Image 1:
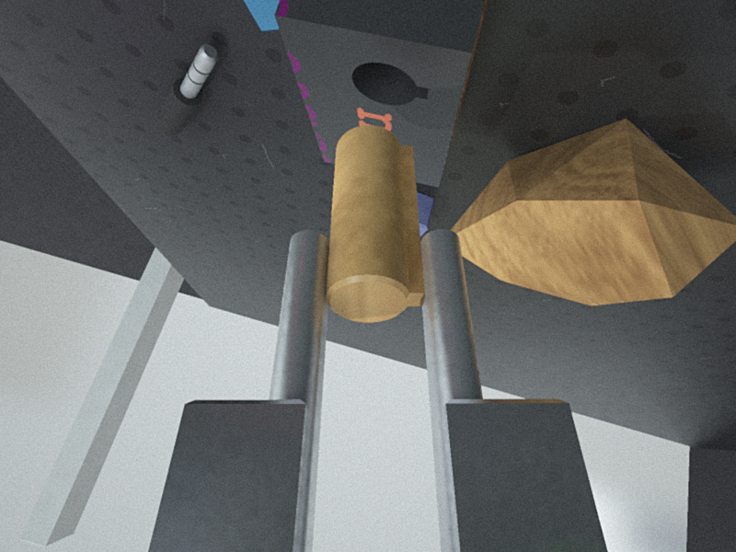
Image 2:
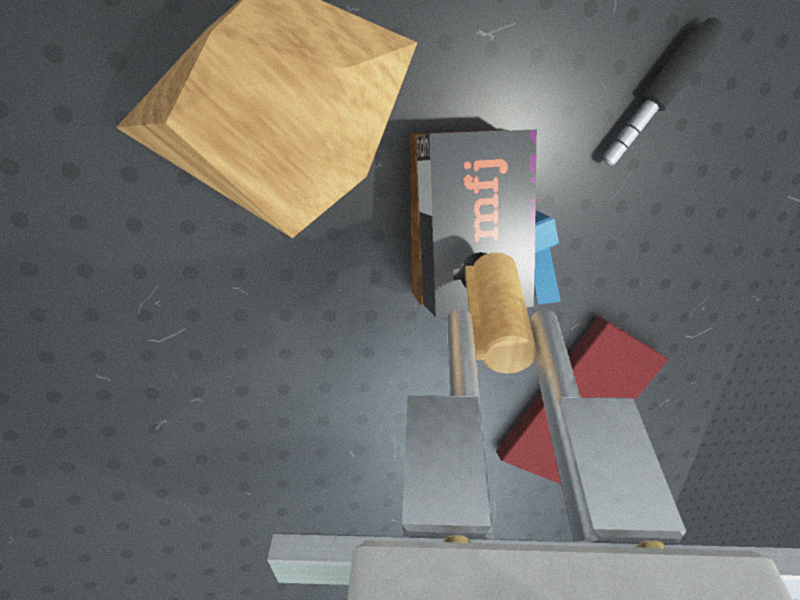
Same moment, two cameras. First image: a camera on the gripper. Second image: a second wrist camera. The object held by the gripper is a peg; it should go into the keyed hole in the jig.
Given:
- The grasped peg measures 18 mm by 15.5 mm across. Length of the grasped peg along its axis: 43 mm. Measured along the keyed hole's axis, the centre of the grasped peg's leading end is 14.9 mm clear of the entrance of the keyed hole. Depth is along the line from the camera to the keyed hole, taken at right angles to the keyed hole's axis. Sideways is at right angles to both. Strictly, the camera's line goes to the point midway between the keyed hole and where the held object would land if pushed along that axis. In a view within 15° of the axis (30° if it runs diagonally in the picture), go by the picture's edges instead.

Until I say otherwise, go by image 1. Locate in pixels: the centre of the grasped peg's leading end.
(368, 150)
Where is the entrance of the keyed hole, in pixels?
(384, 85)
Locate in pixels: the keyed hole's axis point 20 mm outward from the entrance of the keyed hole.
(362, 162)
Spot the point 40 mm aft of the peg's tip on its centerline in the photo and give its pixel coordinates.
(368, 290)
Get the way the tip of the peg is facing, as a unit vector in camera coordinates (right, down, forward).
[0.00, -0.81, 0.59]
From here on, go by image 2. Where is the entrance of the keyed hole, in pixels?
(479, 272)
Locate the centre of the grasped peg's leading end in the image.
(494, 269)
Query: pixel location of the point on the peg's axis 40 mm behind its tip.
(508, 350)
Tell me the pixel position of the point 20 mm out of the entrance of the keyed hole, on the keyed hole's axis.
(499, 283)
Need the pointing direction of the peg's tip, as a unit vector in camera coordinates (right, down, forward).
[0.04, -0.64, 0.77]
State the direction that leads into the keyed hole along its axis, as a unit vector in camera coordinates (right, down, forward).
[-0.21, -0.25, 0.95]
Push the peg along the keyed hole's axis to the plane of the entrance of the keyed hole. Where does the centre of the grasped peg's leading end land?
(479, 261)
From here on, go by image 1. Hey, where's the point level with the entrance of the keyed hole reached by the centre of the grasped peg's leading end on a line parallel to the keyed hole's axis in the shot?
(384, 95)
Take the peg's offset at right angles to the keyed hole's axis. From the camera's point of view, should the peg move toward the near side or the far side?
Toward the near side.
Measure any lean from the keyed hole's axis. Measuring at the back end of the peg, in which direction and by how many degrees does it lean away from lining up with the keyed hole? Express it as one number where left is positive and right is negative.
-10°
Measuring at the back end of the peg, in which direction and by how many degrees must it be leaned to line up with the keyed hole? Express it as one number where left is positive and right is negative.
+10°
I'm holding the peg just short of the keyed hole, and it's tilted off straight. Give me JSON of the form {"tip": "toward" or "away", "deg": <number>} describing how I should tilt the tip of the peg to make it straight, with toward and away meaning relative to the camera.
{"tip": "toward", "deg": 27}
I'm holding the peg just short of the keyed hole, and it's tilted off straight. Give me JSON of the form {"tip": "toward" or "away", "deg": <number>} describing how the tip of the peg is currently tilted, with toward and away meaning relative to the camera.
{"tip": "away", "deg": 27}
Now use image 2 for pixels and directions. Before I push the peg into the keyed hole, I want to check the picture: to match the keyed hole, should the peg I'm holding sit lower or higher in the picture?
lower
